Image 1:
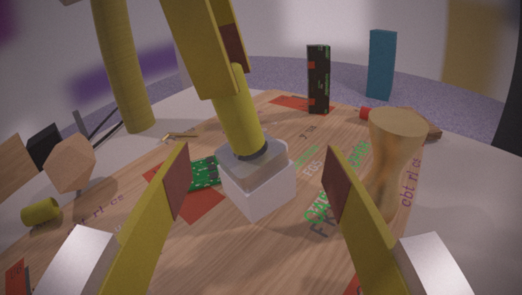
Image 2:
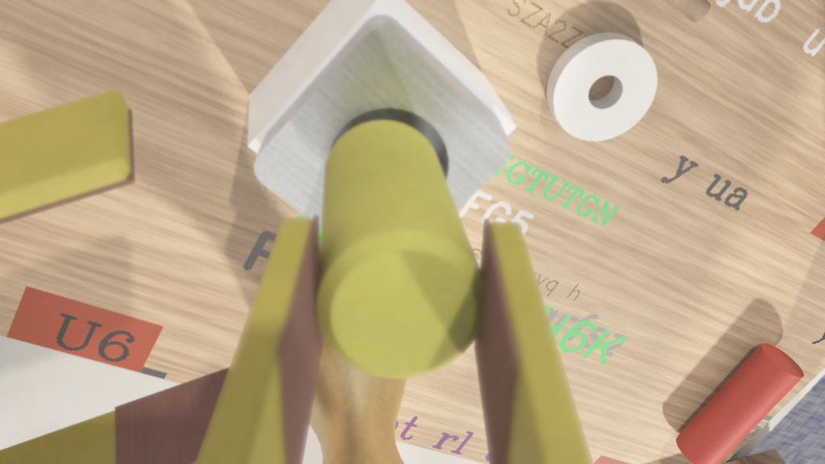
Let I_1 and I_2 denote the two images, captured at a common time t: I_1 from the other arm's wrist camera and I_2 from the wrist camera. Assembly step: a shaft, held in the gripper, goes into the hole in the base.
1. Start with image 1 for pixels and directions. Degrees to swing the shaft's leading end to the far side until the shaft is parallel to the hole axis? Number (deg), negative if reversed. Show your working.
If it were straight, the shaft would be seen about 53° from end-on
It's seen about 56° from end-on
Its tail end leans 56 - 53 = 3° to the far side, so its leading end points to the near side
Answer: +3
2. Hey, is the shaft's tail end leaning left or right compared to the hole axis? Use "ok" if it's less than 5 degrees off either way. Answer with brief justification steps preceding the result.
Leading end at (249, 146)
30 mm back along its center line: (235, 109)
If it were straight, that would be at (236, 110)
The difference has a component of 0.9 px left
At about 1.57 px/mm, that's 0.9 / 1.57 = 0.6 mm
Its tail end leans asin(0.6 / 30) = 1° that way, so its leading end points right
Answer: ok
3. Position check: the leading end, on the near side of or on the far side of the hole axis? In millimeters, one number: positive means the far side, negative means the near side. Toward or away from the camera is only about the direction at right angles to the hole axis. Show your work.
Image 1: leading end at (249, 146), hole at (250, 148)
Image 2: leading end at (382, 173), hole at (388, 166)
Let g be the gap along the axis, d the offset away from image 1's camera, and s the offset to the right in image 1
s ≈ -0.4 mm
In image 1 it looks 1.7 mm out along the axis: 0.79 g + 0.61 d = 1.7
In image 2 it looks -1.5 mm across the axis (right is positive): 0.92 d + 0.39 s = -1.5
Solving: g = 3.3 mm, d = -1.5 mm
Answer: -1.5
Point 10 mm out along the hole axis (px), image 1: (246, 137)
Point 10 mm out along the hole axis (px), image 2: (389, 184)
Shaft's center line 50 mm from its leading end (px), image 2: (399, 285)
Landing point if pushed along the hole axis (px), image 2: (381, 167)
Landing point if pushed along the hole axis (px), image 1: (250, 149)
